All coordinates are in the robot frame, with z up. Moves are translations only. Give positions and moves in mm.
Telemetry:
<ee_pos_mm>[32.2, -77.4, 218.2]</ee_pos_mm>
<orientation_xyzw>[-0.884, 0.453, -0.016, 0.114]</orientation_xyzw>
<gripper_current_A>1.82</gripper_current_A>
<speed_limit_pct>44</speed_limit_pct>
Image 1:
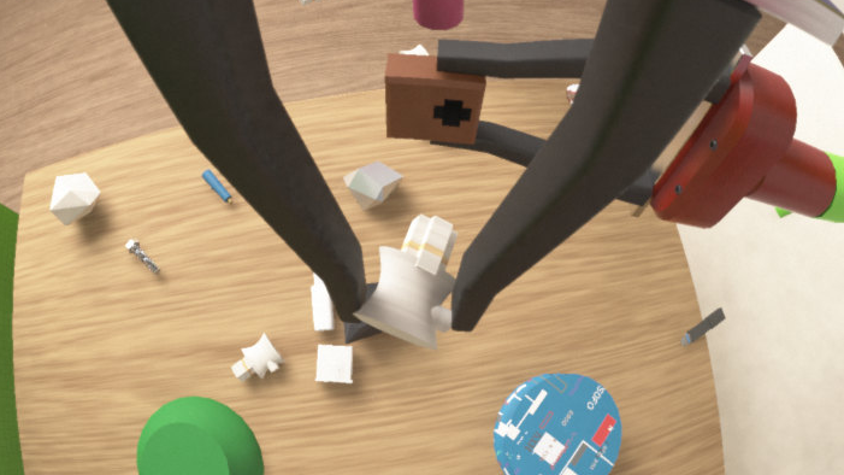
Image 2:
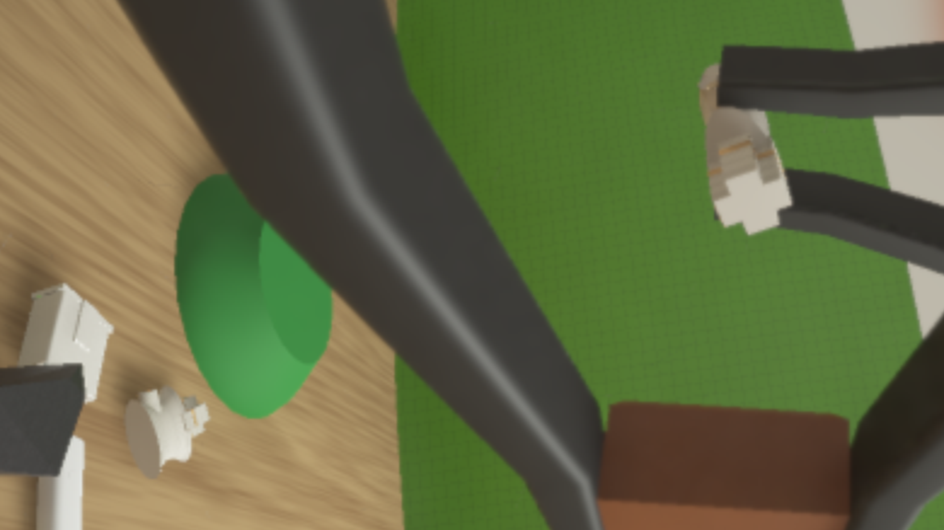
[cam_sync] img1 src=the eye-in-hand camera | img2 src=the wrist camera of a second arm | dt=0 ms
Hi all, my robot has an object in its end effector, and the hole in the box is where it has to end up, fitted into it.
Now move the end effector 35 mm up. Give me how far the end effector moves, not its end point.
[0.0, 0.0, 35.0]
